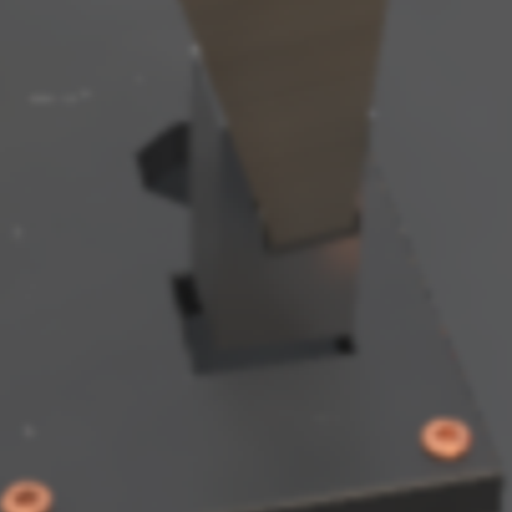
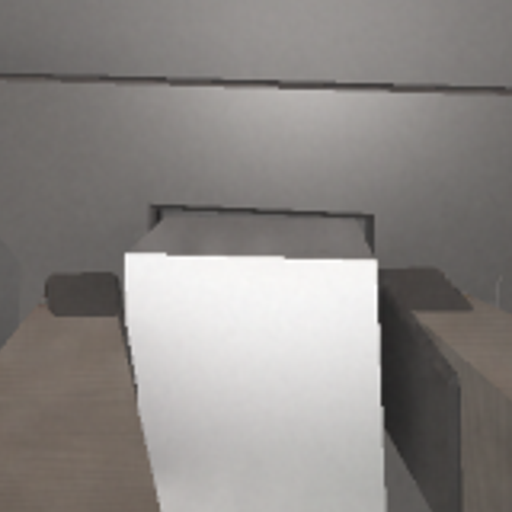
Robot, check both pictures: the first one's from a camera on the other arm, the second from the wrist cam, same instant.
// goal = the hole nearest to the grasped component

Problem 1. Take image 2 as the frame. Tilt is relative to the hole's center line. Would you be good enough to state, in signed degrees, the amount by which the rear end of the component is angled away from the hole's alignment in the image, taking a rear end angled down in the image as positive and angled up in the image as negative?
-3°
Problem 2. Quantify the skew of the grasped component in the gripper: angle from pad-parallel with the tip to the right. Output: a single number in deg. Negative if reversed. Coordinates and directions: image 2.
+10
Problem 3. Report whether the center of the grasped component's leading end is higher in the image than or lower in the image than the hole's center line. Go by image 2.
Higher
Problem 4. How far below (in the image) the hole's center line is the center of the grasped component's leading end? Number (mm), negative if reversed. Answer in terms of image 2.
-1.2
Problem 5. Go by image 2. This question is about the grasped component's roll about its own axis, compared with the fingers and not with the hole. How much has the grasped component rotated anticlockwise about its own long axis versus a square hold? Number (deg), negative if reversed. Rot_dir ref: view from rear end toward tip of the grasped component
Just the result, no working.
-1
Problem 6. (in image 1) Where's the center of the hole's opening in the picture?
[260, 311]
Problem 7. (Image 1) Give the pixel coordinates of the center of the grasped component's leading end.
[269, 297]
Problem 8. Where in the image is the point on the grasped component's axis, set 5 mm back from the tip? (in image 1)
[270, 267]
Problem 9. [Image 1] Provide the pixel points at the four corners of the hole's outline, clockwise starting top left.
[171, 274], [319, 253], [354, 350], [195, 373]
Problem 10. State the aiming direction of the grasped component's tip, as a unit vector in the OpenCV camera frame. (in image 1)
[-0.04, 0.78, 0.62]
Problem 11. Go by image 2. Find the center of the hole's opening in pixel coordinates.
[260, 324]
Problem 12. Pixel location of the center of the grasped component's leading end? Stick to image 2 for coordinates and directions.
[262, 317]
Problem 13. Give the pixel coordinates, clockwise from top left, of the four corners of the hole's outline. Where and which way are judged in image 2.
[154, 209], [368, 219], [371, 445], [152, 429]
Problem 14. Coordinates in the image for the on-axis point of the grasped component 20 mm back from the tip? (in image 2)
[256, 355]
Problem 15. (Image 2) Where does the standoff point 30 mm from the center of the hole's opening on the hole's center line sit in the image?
[245, 412]
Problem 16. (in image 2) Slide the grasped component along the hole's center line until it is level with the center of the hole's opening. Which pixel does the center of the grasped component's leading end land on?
[263, 312]
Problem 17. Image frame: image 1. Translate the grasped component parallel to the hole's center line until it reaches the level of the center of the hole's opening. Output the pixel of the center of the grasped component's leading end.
[269, 311]
